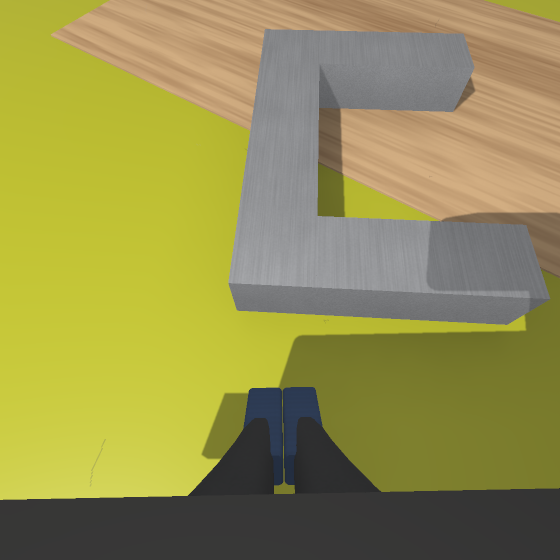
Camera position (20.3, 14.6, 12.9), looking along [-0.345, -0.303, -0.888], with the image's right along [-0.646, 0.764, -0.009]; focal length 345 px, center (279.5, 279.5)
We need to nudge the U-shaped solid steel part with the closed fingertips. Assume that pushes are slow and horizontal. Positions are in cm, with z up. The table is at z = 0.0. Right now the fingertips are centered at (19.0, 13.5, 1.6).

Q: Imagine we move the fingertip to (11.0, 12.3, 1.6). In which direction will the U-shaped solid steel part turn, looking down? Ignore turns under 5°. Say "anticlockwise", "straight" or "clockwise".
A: anticlockwise
